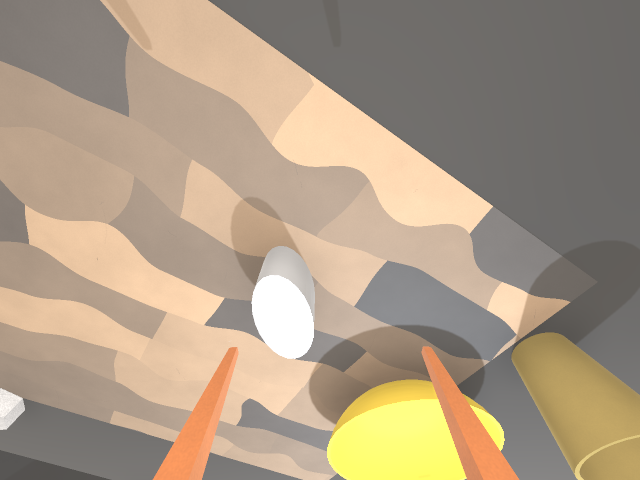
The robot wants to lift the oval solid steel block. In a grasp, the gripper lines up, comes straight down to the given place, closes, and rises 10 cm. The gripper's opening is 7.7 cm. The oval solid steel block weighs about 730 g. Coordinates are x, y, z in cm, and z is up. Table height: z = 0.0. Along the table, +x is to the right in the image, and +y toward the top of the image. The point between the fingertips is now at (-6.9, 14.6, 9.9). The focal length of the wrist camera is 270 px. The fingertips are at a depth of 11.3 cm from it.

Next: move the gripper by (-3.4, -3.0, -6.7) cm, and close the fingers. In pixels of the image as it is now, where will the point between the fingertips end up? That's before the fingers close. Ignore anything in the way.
(277, 300)

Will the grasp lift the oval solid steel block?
Yes
